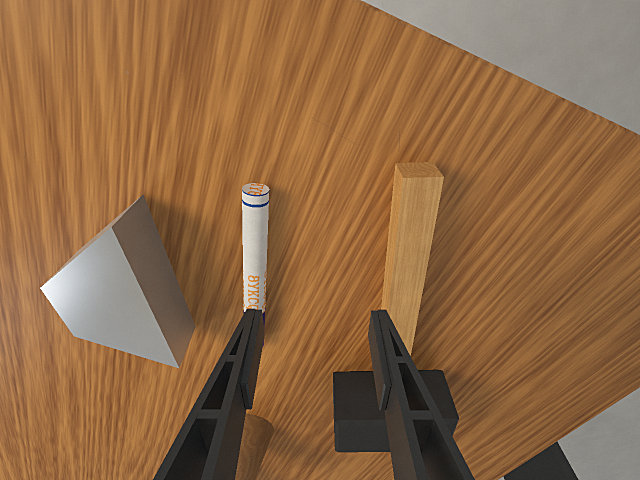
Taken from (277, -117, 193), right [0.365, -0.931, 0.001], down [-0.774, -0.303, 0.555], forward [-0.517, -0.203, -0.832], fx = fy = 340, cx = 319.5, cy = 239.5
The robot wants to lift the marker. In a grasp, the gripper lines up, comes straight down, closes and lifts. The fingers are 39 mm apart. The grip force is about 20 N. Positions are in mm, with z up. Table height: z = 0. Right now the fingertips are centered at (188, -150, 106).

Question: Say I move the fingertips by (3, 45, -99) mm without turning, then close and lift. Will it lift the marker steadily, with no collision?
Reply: No
